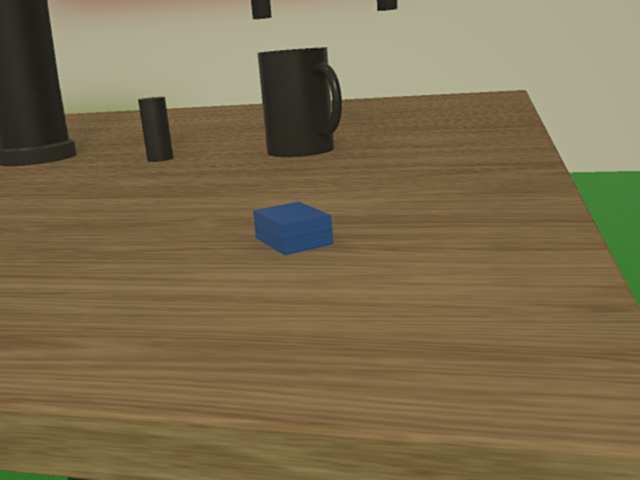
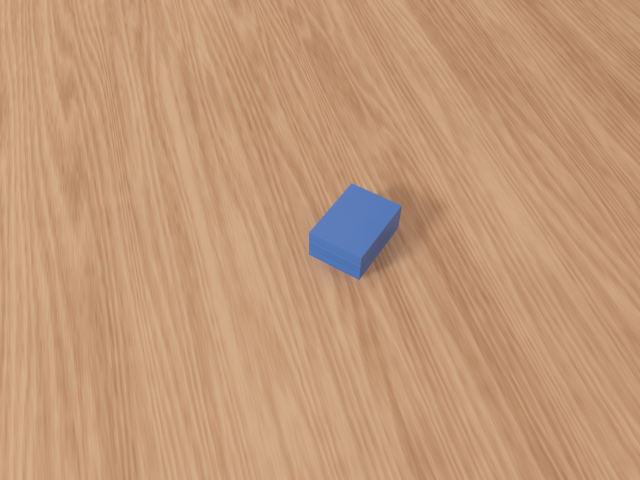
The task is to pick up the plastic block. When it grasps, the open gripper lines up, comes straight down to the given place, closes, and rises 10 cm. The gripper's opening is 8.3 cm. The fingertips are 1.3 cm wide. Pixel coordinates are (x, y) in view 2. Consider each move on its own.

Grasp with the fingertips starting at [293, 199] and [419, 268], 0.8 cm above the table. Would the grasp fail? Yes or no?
No

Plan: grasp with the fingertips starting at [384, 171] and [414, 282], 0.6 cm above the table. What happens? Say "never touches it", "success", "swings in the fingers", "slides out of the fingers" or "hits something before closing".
slides out of the fingers

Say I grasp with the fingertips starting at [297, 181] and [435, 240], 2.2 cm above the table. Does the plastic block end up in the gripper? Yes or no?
No

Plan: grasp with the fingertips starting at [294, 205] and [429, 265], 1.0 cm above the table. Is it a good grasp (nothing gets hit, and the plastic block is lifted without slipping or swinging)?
Yes

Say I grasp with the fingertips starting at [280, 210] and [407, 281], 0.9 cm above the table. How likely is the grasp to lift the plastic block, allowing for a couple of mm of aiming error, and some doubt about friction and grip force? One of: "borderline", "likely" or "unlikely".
likely

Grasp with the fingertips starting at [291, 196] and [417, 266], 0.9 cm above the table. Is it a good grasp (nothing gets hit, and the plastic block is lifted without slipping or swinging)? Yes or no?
Yes

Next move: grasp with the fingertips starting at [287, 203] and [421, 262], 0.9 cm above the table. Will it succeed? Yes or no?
Yes

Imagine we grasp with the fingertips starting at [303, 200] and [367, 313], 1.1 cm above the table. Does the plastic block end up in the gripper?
No

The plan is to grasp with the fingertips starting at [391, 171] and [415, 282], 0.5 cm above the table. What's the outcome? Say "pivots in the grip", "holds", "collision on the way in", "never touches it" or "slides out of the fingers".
slides out of the fingers

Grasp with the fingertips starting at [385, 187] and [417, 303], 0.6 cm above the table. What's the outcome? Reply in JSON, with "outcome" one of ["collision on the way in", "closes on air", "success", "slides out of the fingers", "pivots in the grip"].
{"outcome": "slides out of the fingers"}

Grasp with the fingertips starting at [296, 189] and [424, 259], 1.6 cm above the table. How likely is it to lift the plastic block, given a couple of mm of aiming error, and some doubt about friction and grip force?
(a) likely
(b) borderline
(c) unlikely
b
